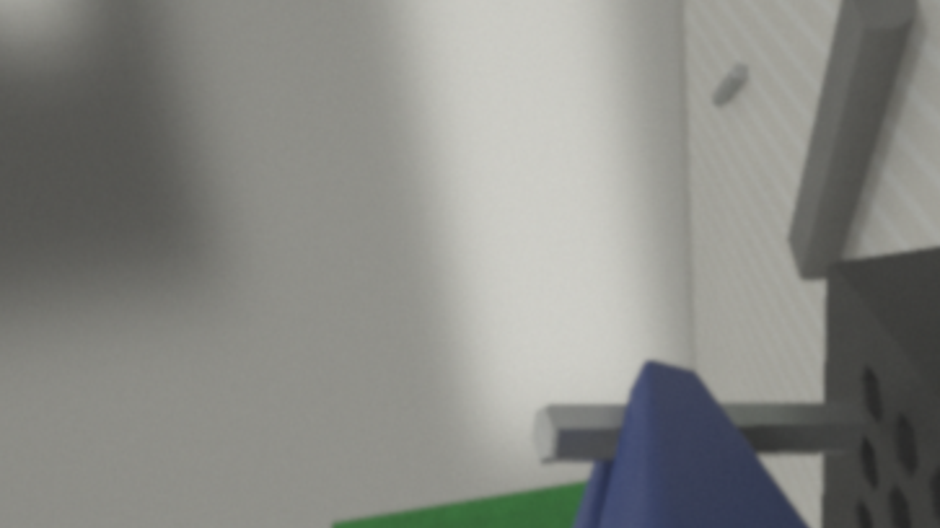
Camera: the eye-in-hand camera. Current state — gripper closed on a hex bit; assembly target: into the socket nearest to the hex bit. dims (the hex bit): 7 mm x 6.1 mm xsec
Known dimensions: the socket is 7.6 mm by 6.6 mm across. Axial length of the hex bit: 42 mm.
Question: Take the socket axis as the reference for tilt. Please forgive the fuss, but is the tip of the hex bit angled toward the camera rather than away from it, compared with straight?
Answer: No
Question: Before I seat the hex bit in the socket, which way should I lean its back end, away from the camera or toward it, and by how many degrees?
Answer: Away from the camera, by 22 degrees.
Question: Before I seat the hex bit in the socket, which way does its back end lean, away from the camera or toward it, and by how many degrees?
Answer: Toward the camera, by 22 degrees.
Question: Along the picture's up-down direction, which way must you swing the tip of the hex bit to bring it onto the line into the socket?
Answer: Upward
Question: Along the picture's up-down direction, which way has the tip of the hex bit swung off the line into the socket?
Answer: Downward
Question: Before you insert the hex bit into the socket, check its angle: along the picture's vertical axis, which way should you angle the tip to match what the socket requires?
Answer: Up
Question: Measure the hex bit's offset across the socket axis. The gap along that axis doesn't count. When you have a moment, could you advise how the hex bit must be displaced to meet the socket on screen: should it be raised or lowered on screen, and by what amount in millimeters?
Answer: Raised, 3.5 mm
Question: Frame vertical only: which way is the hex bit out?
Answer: Toward the bottom
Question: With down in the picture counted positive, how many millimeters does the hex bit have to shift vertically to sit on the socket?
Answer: -3.5 mm
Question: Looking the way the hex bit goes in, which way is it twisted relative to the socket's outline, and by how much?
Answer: Clockwise, 20°
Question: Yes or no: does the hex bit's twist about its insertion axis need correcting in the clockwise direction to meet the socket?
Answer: No
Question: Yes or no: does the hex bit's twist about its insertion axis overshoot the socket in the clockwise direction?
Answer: Yes
